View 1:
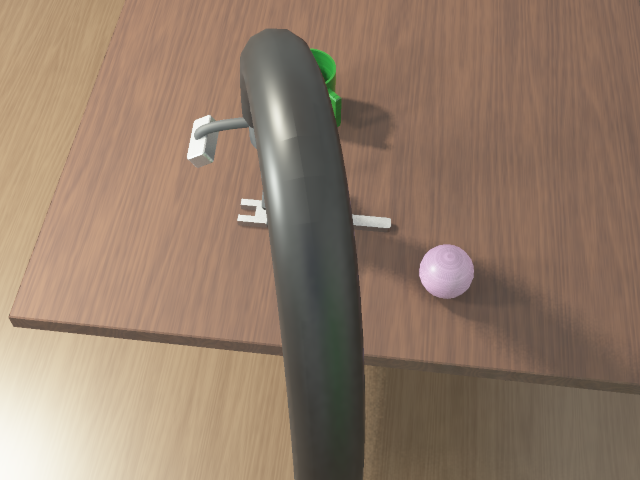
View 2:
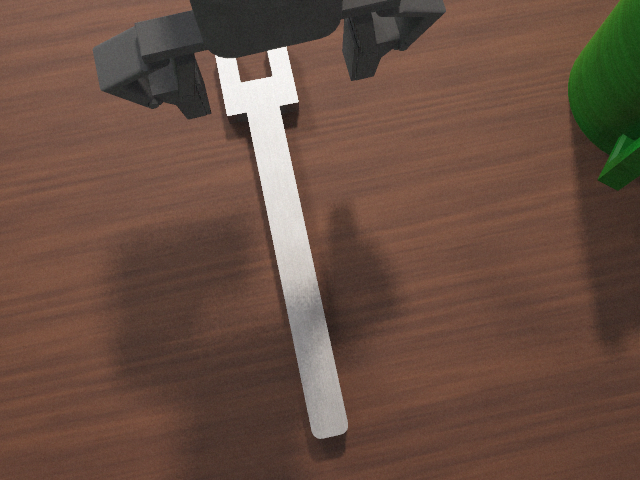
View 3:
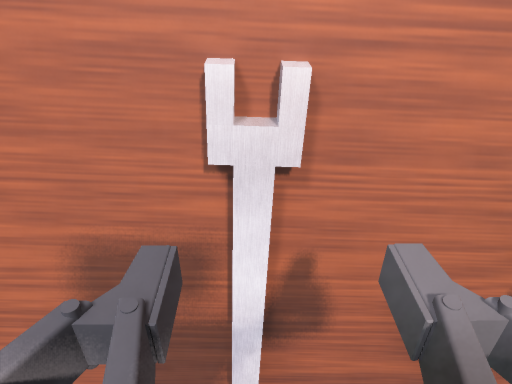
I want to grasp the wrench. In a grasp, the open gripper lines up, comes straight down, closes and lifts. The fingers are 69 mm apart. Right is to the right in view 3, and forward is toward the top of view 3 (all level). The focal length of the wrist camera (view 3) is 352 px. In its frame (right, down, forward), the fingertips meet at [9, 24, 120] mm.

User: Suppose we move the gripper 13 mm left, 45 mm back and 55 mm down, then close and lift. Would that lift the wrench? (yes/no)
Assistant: yes

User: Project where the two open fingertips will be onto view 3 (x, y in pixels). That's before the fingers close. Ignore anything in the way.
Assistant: [182, 254] and [310, 253]

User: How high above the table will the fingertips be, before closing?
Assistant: 5 mm

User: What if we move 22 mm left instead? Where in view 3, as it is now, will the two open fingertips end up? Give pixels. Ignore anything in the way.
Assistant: [114, 265] and [317, 263]

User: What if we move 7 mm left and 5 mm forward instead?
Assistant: [157, 253] and [364, 252]
